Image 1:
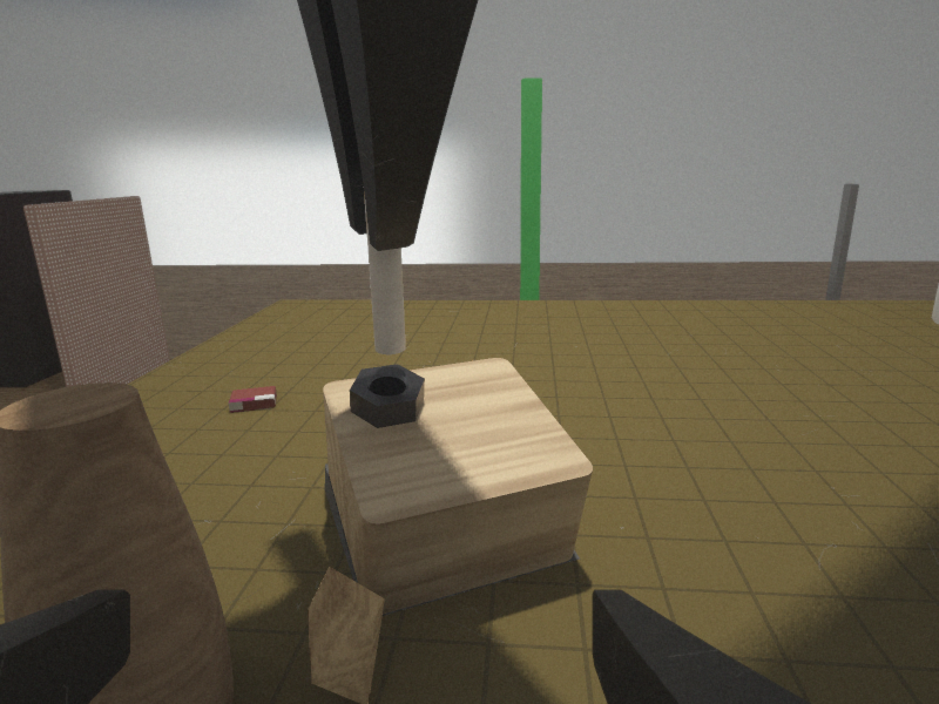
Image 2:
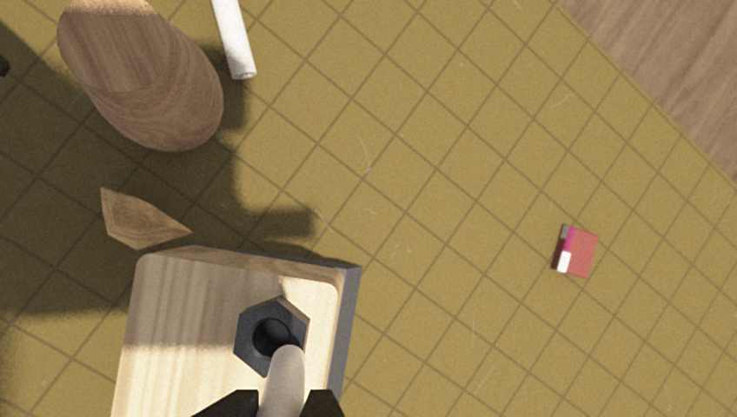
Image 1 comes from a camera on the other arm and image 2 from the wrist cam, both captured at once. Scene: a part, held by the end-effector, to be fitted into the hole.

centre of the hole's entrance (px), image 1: x=387, y=383
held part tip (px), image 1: x=390, y=348
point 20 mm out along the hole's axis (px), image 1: x=387, y=324
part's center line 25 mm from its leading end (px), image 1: x=385, y=267
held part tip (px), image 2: x=288, y=361
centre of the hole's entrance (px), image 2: x=269, y=339
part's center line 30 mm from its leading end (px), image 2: x=281, y=410
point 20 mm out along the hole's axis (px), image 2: x=252, y=363
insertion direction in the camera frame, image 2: [0.00, 0.00, 1.00]
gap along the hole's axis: 7.7 mm
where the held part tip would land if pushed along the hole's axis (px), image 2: x=293, y=352
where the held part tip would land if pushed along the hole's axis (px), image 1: x=390, y=369
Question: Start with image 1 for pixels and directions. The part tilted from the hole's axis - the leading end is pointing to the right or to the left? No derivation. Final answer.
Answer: right
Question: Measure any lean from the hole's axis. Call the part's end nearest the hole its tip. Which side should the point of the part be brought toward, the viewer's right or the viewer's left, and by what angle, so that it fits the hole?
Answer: The viewer's left, 3°
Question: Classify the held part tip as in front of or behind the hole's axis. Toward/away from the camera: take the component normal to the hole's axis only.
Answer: behind
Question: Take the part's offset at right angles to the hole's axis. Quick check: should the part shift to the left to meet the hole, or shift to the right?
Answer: It should shift to the left.
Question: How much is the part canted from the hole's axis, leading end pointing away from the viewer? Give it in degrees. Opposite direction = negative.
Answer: -6
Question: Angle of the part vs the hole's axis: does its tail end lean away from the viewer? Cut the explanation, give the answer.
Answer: yes
